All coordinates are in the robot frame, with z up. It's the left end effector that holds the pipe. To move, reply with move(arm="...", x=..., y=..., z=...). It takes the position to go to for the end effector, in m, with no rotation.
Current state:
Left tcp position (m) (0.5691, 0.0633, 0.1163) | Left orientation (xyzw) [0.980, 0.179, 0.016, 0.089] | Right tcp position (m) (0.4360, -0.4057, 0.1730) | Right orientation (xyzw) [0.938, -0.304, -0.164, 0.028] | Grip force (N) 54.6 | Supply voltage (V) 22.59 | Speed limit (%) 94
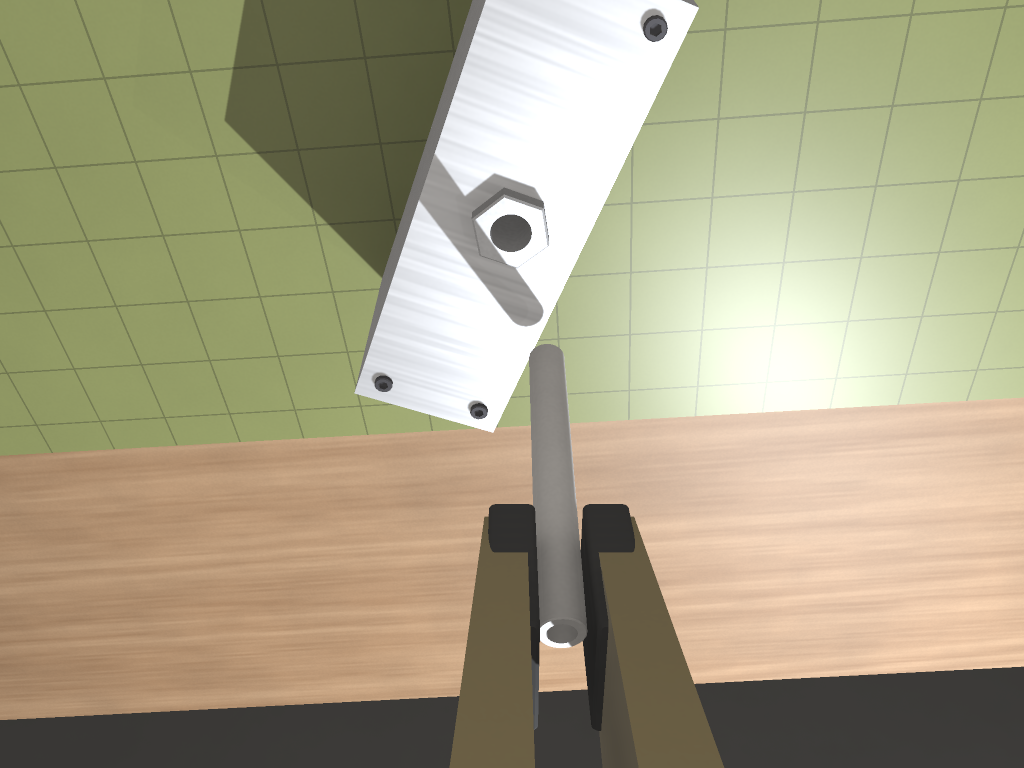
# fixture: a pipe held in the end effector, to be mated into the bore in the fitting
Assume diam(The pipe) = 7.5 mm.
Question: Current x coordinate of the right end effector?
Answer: 0.4360

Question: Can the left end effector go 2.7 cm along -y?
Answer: move(arm="left", x=0.5691, y=0.0363, z=0.1163)
